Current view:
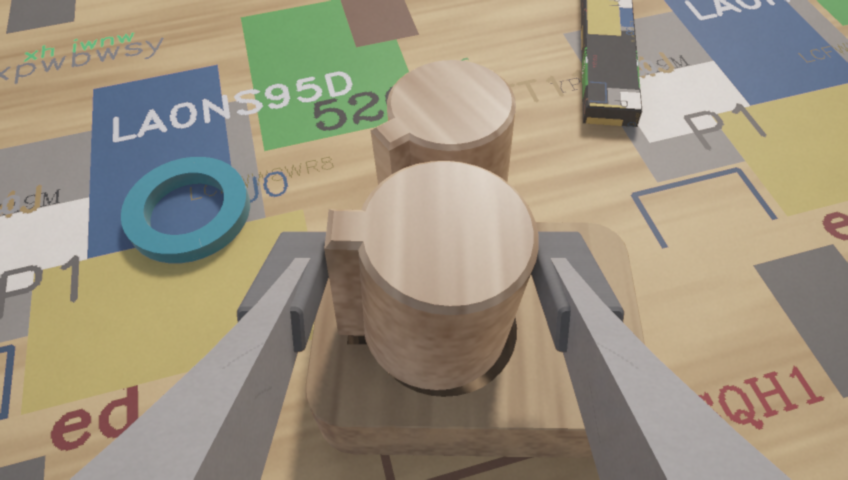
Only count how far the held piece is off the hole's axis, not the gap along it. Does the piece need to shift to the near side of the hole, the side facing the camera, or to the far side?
near
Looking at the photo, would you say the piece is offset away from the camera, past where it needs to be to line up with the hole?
Yes
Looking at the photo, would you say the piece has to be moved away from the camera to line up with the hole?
No
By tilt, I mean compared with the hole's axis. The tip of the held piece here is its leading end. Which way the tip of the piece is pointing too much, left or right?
It points too much to the left.
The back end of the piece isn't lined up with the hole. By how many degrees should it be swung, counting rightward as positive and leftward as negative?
-4°
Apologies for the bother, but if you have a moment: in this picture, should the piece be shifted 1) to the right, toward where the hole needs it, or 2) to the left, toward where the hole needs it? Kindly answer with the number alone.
1
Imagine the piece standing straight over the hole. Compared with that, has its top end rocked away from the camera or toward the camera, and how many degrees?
Toward the camera, 3 degrees.
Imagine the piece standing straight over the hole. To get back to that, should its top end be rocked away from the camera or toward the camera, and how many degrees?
Away from the camera, 3 degrees.
